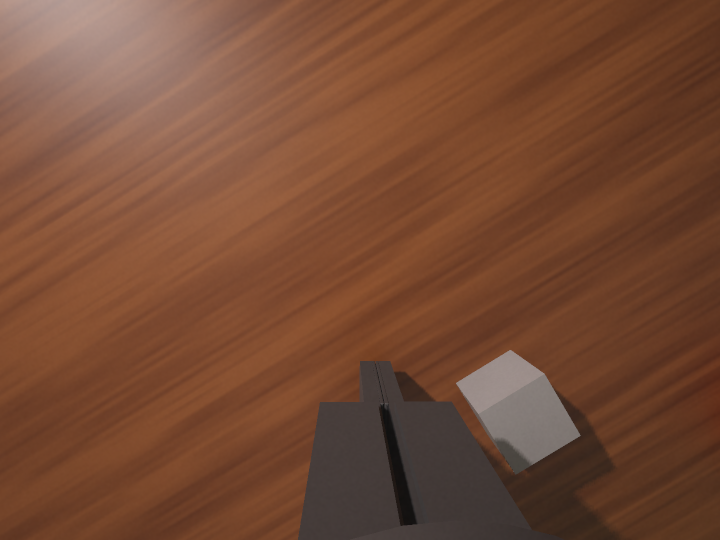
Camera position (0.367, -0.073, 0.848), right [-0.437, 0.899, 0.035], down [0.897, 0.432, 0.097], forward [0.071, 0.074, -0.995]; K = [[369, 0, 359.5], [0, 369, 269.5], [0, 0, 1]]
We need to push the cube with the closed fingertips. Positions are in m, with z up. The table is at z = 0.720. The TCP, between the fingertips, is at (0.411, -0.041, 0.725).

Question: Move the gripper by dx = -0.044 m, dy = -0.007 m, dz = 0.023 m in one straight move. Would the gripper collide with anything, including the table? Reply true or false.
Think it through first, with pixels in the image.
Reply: Path of the gripper's tip: (374, 389) to (427, 273)
Height above the table: 0.005 m to 0.028 m
Nothing is in the way.
Answer: false
